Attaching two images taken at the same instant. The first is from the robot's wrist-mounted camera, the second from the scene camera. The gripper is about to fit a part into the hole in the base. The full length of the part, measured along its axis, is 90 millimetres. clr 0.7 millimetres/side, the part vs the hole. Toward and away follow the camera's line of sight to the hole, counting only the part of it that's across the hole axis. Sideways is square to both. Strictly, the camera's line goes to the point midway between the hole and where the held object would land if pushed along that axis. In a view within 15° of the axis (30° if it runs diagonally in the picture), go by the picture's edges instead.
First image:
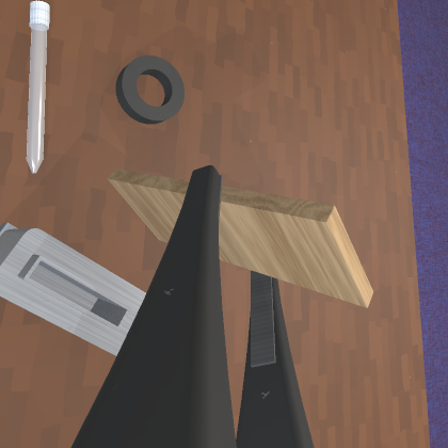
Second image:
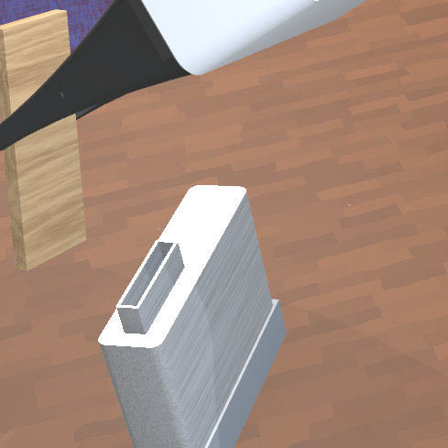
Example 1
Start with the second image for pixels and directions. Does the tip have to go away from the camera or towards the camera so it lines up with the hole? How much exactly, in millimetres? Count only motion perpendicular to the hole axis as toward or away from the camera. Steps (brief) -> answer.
The second image: tip at x=51, y=254, hole at x=147, y=273
The first image: tip at x=138, y=206, hole at x=80, y=294
Let g be the gap along the axis, d the offset away from the second image's camera, and s the offset to the right in the second image
s ≈ -31.6 mm
In the second image it looks 16.6 mm out along the axis: 0.82 g + 0.58 d + 0.02 s = 16.6
In the first image it looks 4.2 mm out along the axis: 0.3 g + 0.84 d + 0.44 s = 4.2
Solving: g = 7.7 mm, d = 18.8 mm
So: 18.8 mm towards

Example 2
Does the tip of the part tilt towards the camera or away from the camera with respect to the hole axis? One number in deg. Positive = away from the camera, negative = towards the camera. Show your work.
If it were straight, the part would be seen about 56° from end-on
It's seen about 71° from end-on
Its tail end leans 71 - 56 = 15° away from the camera, so its tip points towards the camera
So: -15

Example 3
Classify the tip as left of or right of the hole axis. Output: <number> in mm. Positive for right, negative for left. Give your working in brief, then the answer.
Tip at x=51, y=254, hole at x=147, y=273
Gap along the axis ≈ 8.0 mm
Pushed straight in, it lands at x=57, y=271
Its miss has a component of 85.7 px left
Scale that way ≈ 2.71 px/mm
Offset = 85.7 / 2.71 = 31.6 mm
So: -31.6

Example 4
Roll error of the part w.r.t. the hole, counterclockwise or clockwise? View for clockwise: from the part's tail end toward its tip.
clockwise

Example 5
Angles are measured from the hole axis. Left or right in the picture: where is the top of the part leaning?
Right

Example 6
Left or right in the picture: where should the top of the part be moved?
Left
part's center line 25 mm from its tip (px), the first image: x=180, y=216
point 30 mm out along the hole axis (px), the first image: x=108, y=306
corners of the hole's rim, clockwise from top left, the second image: x=158, y=241, x=174, y=242, x=136, y=306, x=120, y=305
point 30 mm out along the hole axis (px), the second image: x=129, y=208
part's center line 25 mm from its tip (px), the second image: x=46, y=191
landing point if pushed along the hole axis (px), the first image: x=131, y=207

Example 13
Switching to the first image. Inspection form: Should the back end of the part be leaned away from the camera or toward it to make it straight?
The back end should be leaned 16° toward the camera.
